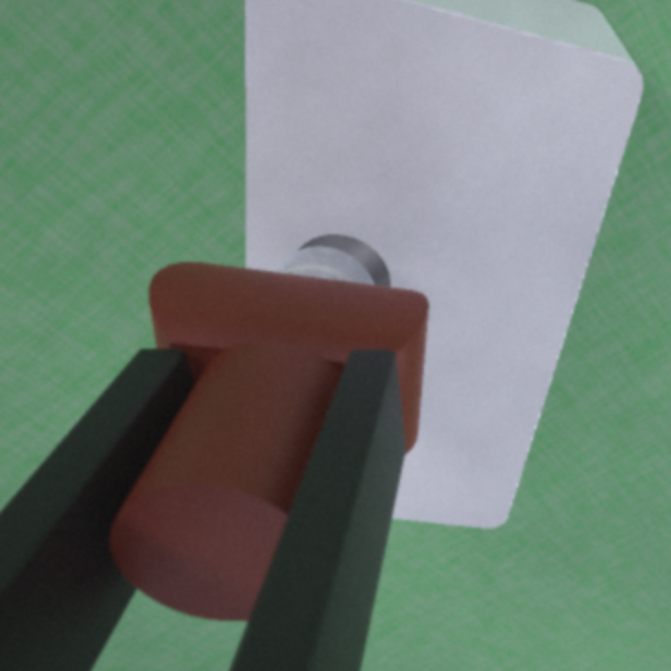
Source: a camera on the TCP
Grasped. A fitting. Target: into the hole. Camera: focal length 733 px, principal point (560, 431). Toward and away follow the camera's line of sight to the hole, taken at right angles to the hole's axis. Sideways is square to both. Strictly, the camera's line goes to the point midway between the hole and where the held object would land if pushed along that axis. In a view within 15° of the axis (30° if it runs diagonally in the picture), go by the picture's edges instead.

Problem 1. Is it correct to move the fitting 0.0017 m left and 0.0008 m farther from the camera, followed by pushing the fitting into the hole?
No. That move goes the wrong way. Swing the fitting's back end 3 degrees right and 3 degrees farther from the camera, pivoting on its tip. Shift the fitting 0.0017 m right and 0.0008 m farther from the camera. Then guide it straight in.
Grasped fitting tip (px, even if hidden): (327, 289)
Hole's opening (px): (341, 279)
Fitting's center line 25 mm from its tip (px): (297, 364)
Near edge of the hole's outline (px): (352, 237)
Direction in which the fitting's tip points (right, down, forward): [-0.07, -0.59, 0.80]
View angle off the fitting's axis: 28 degrees
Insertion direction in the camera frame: [-0.10, -0.65, 0.76]
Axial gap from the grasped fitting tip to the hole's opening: 0.0061 m
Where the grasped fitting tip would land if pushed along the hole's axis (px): (332, 272)
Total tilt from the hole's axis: 4 degrees
